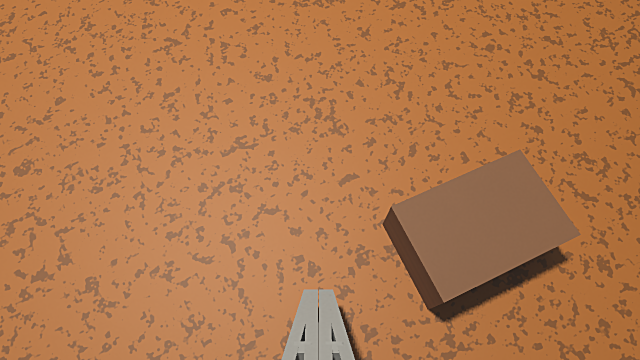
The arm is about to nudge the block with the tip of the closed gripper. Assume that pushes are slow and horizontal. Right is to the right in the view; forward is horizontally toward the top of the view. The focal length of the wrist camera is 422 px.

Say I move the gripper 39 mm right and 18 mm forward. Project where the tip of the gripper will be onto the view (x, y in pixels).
[452, 239]

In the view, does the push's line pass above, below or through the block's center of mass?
Through it

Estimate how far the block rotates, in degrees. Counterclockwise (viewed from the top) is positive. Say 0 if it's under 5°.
0

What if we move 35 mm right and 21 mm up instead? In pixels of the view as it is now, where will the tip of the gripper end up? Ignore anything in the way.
[470, 291]
